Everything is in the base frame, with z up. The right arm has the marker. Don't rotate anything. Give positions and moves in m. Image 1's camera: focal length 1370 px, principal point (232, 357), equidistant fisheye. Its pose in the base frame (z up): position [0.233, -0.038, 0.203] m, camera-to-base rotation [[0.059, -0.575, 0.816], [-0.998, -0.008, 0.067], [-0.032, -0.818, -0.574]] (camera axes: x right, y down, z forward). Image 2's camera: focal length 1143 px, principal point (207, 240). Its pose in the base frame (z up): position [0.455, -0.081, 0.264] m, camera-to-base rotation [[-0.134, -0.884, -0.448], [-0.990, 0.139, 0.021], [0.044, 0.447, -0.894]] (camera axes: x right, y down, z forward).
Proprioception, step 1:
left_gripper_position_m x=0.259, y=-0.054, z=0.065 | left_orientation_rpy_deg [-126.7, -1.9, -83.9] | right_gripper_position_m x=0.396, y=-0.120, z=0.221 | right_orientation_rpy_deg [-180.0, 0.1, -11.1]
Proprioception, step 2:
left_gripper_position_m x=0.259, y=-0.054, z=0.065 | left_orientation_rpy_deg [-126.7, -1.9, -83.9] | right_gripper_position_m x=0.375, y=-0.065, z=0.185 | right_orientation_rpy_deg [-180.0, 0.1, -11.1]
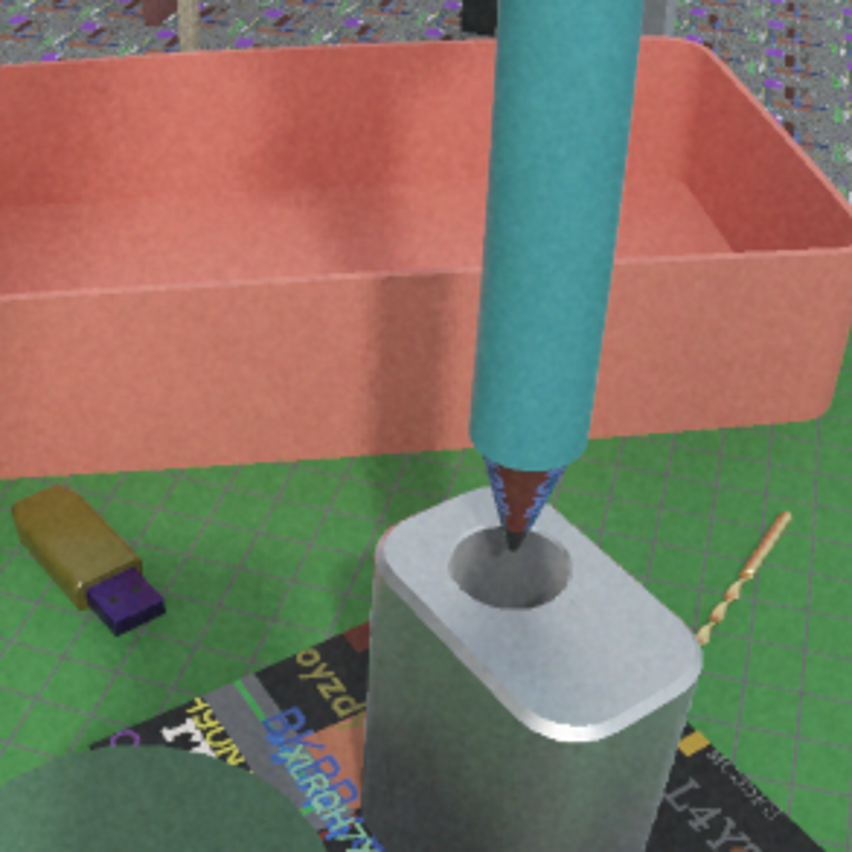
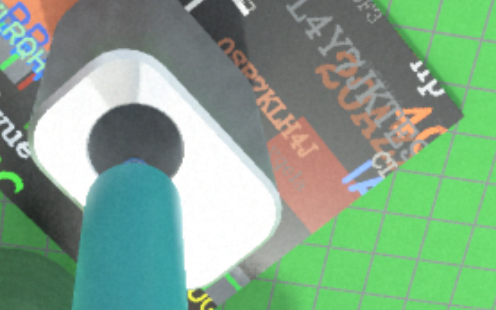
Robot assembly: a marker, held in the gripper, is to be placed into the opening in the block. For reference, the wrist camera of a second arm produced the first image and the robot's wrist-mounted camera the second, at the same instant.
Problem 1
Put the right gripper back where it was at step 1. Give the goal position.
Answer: x=0.396, y=-0.120, z=0.221

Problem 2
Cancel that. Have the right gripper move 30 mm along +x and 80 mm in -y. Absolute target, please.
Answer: x=0.405, y=-0.145, z=0.185
